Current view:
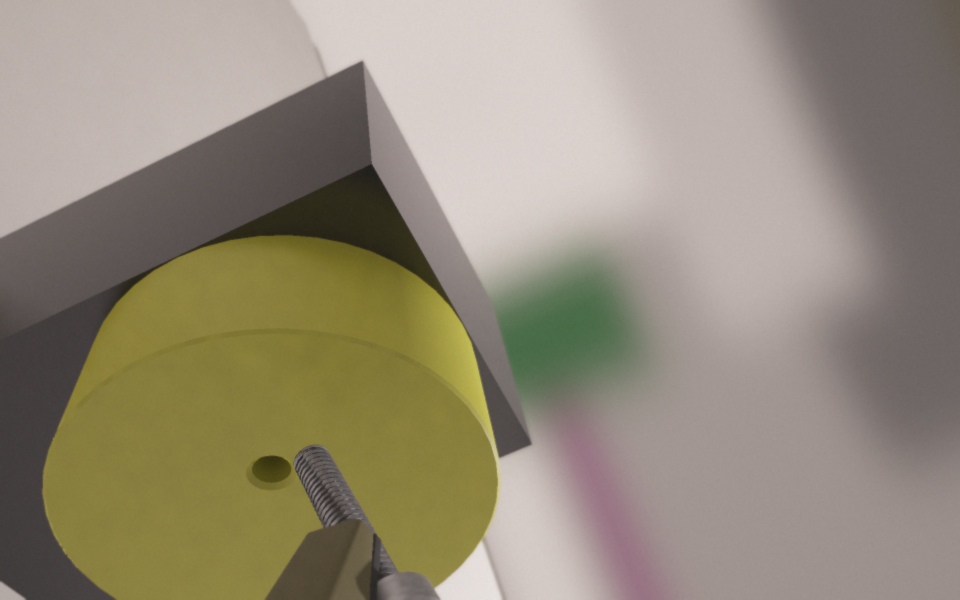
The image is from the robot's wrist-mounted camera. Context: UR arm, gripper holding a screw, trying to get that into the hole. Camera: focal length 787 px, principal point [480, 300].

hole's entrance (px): [271, 473]
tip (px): [311, 459]
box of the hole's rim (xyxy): [251, 459, 291, 486]
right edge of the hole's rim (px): [291, 473]
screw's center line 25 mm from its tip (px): [381, 588]
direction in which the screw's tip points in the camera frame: [-0.47, -0.39, 0.79]
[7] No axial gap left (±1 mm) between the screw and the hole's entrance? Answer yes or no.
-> no
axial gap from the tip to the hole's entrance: 7.1 mm
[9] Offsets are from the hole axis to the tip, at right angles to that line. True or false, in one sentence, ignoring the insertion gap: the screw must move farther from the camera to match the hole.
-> True, it must move farther from the camera.
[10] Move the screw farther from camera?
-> Yes
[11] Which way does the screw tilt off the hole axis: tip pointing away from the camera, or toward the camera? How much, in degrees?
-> away, 11°
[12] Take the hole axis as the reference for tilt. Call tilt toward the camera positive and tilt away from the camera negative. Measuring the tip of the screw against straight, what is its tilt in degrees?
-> -11°
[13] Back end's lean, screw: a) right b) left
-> a
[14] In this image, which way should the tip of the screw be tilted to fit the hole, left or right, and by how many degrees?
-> Right, 18 degrees
